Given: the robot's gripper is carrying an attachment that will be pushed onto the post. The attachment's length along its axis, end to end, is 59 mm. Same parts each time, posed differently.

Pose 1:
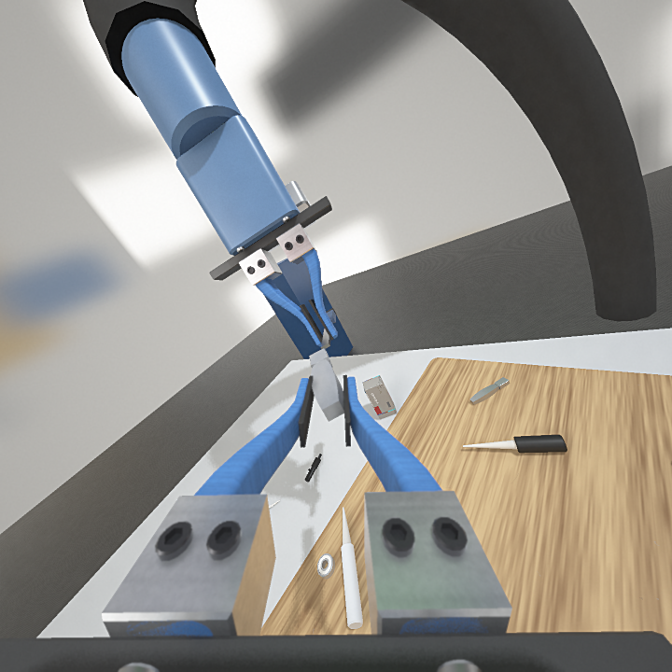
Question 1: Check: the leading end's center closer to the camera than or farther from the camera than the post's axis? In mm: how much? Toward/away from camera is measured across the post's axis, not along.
farther, 2 mm
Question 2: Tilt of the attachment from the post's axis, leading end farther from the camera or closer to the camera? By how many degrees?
farther, 6°
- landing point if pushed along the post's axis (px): (320,349)

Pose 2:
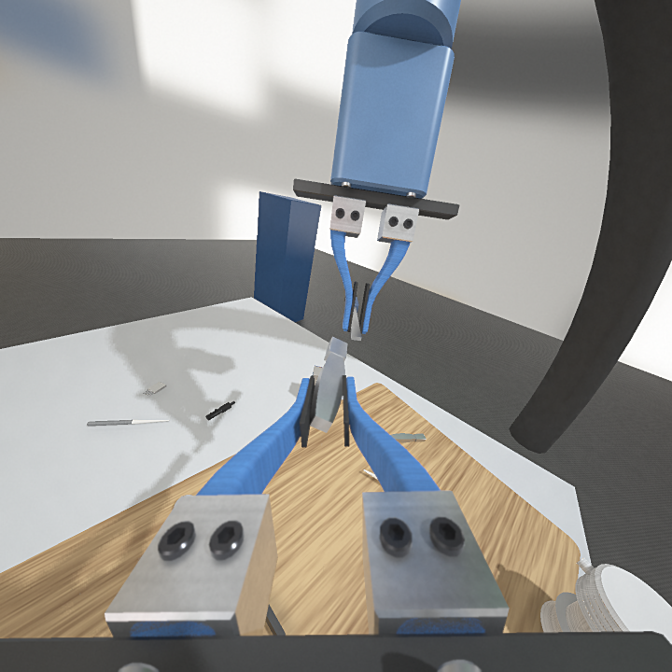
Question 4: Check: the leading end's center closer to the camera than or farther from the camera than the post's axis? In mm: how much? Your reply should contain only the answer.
farther, 3 mm
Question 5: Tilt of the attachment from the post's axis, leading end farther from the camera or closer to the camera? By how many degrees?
closer, 2°
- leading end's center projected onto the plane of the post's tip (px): (337,343)

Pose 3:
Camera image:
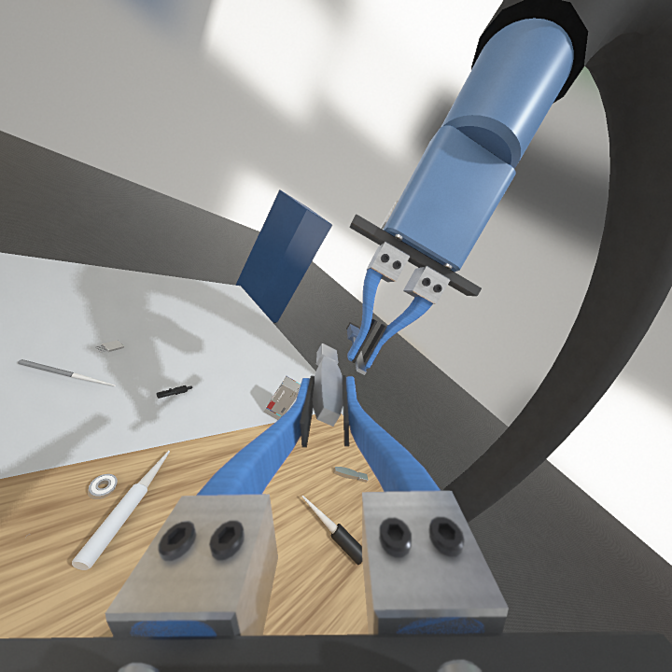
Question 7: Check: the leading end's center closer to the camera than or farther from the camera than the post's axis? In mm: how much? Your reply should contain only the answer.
closer, 14 mm
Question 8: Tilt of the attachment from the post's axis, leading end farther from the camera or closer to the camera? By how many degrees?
0°
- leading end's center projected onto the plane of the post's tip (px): (327,350)

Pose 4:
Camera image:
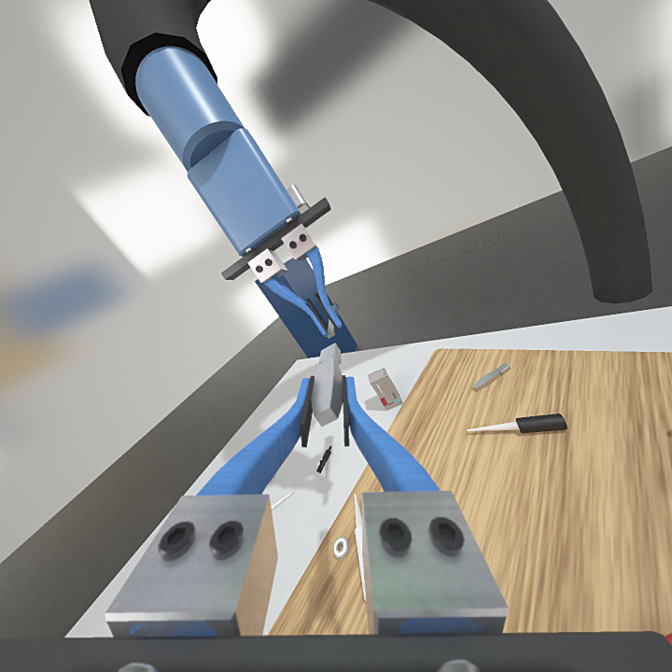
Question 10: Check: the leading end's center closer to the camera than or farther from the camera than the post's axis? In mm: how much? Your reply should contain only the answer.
farther, 1 mm
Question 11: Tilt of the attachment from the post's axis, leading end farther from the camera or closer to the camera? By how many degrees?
0°
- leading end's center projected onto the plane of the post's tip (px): (332,337)

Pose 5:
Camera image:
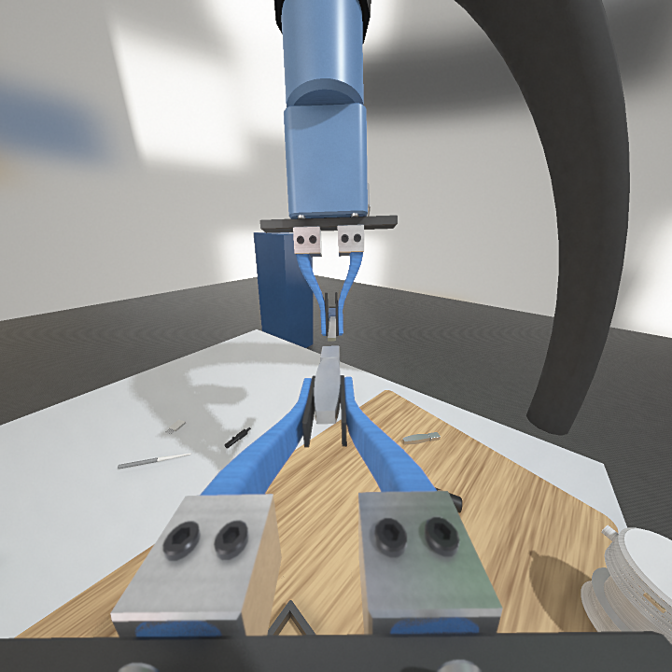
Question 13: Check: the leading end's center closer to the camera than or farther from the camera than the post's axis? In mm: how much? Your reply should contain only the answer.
0 mm
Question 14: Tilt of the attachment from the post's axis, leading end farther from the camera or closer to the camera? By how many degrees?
0°
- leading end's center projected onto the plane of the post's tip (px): (331,339)

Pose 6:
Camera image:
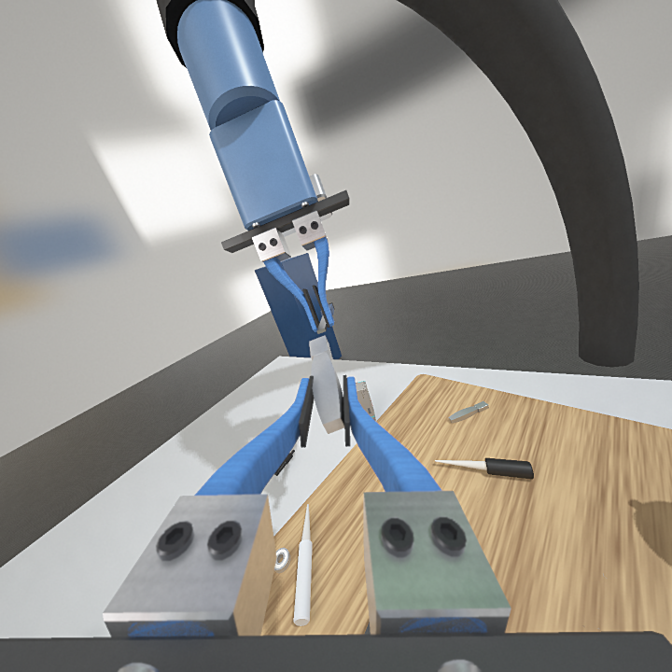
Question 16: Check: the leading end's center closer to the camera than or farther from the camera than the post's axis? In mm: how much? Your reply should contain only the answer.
farther, 1 mm
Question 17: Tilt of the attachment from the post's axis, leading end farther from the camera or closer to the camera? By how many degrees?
closer, 8°
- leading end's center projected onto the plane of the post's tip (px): (321,333)

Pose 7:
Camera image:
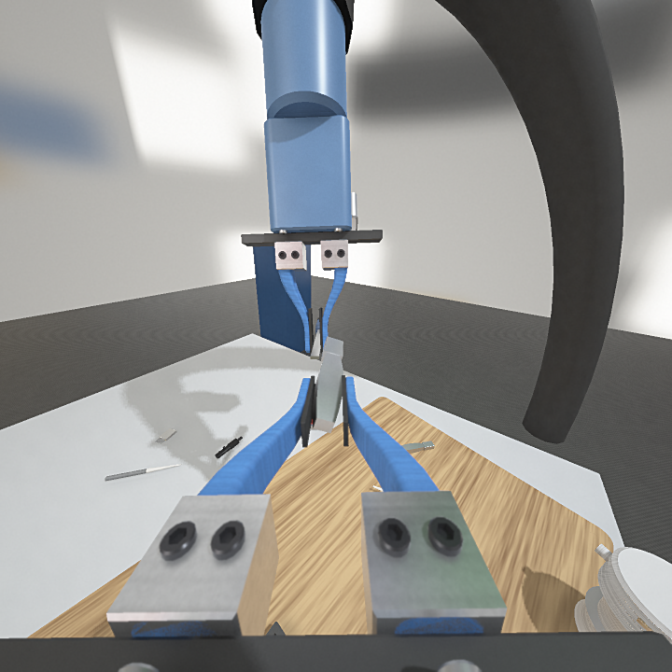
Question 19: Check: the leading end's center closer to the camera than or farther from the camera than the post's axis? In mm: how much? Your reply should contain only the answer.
closer, 16 mm
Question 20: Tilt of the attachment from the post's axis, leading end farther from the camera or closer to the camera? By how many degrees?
closer, 8°
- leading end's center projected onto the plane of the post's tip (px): (333,336)

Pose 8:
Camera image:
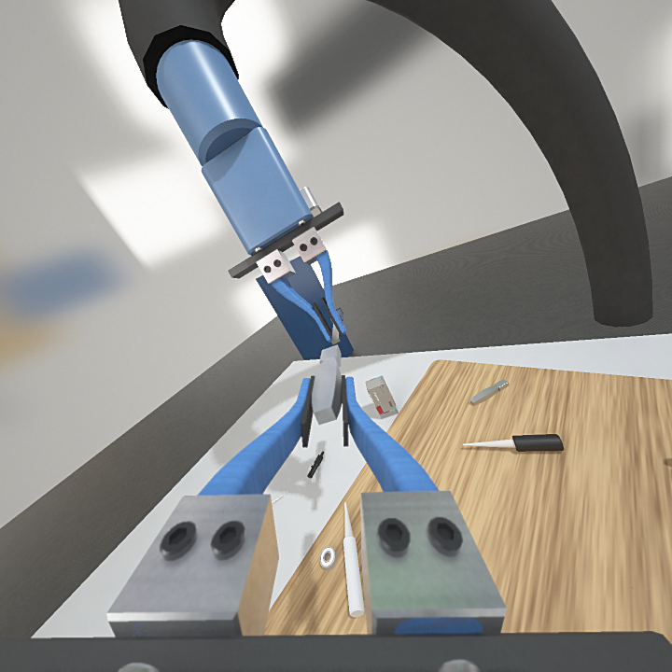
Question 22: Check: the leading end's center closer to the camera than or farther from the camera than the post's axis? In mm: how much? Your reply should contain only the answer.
closer, 1 mm
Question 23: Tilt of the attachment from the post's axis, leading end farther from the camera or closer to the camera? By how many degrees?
0°
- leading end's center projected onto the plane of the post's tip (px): (332,340)
